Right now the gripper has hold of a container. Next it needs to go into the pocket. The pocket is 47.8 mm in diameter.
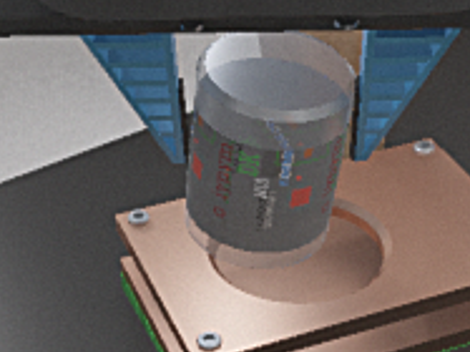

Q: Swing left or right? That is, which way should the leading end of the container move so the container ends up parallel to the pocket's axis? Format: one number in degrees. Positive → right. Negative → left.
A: 7.1
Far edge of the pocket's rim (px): x=297, y=196
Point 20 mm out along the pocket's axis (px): x=299, y=184
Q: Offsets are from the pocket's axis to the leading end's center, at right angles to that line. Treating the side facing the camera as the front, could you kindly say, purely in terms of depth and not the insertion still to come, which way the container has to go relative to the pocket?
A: Toward the front
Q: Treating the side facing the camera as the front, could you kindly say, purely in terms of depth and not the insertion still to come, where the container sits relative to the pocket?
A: Behind it
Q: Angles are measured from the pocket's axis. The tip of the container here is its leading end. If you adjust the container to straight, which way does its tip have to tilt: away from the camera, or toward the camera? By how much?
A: Toward the camera, 4.9 degrees
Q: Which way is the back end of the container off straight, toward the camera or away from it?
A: Toward the camera, by 4.9°.
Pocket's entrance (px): x=299, y=244
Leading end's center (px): x=255, y=225
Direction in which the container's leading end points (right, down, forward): [-0.09, 0.69, 0.72]
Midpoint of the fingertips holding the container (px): x=269, y=156
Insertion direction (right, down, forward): [0.03, 0.75, 0.66]
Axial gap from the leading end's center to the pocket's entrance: 3.7 mm
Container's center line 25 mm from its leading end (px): x=265, y=153
